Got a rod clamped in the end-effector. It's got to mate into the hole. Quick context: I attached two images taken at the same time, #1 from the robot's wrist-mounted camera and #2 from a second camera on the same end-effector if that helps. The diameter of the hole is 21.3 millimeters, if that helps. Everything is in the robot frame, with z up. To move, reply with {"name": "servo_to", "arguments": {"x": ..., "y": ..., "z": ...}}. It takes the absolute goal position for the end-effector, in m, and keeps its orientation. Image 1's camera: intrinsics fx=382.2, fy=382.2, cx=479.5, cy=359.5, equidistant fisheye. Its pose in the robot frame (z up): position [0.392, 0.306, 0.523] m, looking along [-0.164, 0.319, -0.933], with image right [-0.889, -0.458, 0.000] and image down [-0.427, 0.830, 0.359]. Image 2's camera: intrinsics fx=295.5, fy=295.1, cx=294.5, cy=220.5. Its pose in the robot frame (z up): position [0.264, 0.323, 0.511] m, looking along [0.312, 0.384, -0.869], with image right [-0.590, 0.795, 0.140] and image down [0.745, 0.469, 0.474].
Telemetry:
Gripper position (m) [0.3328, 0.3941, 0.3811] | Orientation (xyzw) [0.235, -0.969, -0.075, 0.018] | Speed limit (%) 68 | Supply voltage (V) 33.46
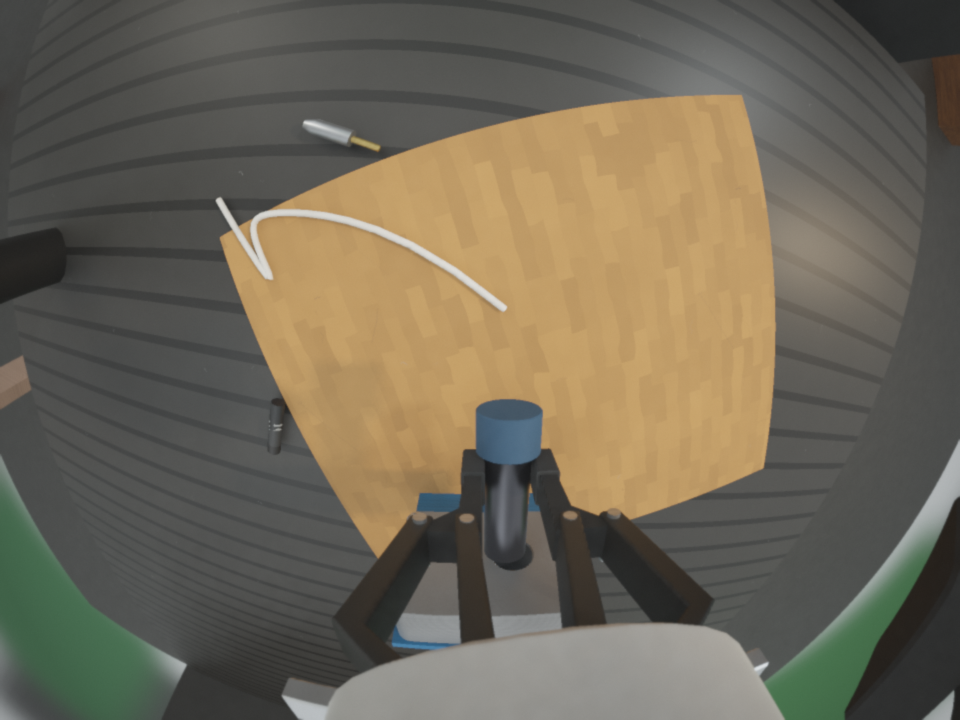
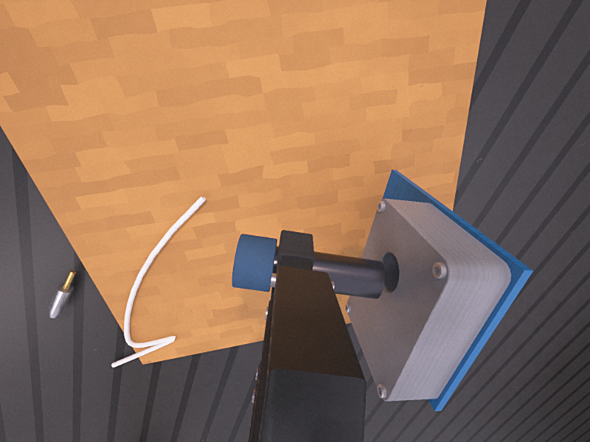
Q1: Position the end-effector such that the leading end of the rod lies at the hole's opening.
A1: {"name": "servo_to", "arguments": {"x": 0.3264, "y": 0.3971, "z": 0.3796}}

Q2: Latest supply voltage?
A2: 33.46 V
